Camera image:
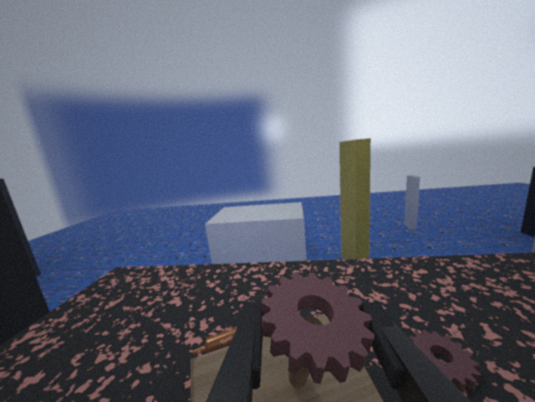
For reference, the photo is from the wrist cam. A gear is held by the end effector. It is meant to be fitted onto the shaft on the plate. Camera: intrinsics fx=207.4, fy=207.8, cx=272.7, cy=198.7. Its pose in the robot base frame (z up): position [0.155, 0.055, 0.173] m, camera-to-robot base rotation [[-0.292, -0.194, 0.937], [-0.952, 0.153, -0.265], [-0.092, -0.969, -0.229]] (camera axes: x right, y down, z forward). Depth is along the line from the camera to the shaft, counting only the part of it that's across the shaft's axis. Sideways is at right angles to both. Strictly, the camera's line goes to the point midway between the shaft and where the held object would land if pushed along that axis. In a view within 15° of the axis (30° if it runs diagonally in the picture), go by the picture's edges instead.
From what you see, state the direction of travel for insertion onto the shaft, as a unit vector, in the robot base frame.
[0.39, 0.00, -0.92]

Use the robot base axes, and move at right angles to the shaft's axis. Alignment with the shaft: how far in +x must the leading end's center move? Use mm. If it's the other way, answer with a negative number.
0

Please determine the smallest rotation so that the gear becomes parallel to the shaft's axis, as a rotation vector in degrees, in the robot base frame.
[-7, -14, -3]

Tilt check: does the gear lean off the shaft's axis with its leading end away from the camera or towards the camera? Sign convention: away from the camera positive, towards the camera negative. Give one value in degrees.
-15

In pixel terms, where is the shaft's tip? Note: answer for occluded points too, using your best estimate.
(311, 329)

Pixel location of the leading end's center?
(312, 322)

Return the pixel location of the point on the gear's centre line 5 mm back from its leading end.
(314, 313)

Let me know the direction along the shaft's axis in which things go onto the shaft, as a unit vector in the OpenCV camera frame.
[-0.03, 0.82, 0.58]

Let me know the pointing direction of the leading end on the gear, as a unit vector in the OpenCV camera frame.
[-0.07, 0.94, 0.34]

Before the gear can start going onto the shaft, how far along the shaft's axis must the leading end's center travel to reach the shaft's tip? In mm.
7 mm

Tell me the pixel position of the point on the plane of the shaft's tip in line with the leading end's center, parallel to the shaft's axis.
(310, 329)

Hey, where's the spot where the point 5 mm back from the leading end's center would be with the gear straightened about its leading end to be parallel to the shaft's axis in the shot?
(314, 316)
